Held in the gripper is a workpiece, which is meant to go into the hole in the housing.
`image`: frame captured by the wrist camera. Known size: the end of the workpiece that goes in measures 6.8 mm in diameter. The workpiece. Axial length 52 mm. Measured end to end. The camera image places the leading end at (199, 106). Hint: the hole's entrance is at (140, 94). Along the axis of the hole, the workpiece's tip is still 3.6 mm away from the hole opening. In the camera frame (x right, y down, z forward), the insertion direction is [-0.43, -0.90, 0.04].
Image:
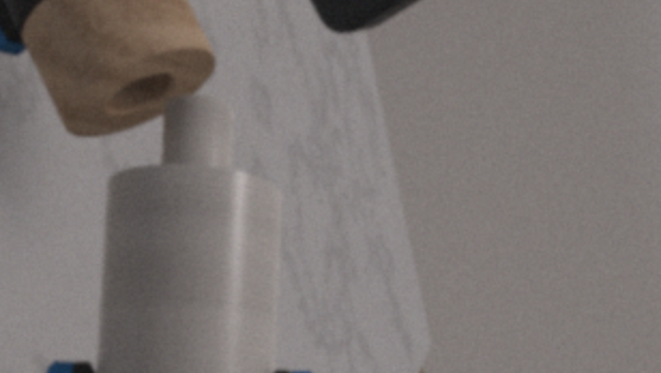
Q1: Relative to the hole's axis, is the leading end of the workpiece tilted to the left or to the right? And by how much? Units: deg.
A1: right, 28°
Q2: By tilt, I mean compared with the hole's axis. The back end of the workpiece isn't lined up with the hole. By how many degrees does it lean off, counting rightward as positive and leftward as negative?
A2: -28°
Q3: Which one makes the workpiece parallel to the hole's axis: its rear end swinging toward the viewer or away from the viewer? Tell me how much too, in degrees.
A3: away, 3°
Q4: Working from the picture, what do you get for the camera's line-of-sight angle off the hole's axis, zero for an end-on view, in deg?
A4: 70°
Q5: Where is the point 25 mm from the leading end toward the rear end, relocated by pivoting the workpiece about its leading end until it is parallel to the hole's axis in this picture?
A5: (308, 335)
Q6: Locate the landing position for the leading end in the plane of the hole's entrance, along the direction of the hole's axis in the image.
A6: (183, 73)
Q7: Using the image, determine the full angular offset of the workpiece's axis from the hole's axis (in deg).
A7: 28°
